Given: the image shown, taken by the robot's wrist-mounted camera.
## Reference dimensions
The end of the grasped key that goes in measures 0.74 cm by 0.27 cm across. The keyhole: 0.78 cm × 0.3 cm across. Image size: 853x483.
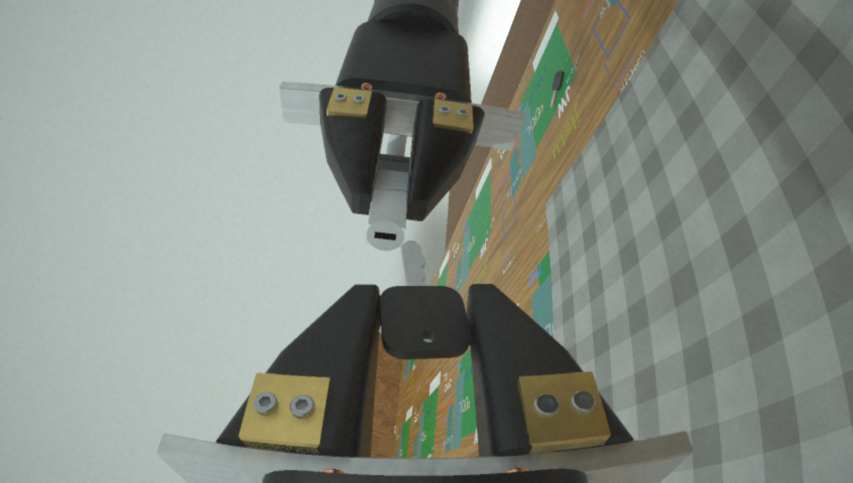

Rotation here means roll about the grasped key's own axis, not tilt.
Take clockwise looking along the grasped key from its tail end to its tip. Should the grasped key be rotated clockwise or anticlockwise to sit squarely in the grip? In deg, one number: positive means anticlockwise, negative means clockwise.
7
